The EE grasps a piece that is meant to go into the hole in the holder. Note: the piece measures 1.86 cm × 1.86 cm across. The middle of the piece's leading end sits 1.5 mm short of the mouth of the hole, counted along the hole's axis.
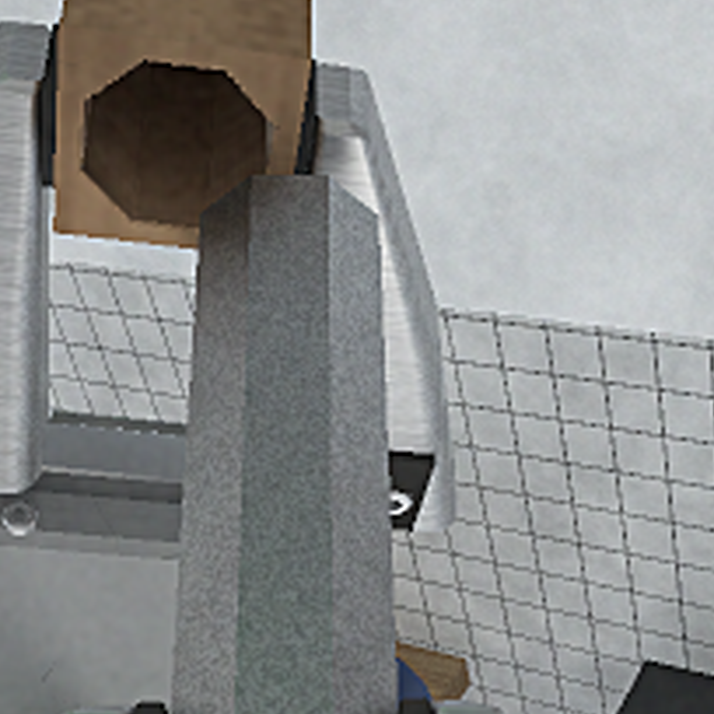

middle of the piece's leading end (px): (290, 241)
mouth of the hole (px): (176, 150)
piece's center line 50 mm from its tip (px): (285, 651)
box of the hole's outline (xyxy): [81, 63, 272, 229]
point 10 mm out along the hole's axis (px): (171, 208)
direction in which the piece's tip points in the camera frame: [-0.02, -0.82, 0.58]
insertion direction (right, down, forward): [-0.04, -0.73, 0.69]
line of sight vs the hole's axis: 33 deg
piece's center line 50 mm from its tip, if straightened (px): (290, 603)
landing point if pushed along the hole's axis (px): (290, 233)
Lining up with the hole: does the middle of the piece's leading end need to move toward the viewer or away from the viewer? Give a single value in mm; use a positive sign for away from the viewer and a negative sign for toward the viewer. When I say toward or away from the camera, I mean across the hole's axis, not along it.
-9.4
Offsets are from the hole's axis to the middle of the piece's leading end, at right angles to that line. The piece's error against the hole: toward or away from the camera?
Away
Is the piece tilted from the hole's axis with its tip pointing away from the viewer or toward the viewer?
toward
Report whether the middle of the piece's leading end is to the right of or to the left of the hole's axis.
right
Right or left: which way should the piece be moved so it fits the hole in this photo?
left
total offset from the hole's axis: 15.3 mm
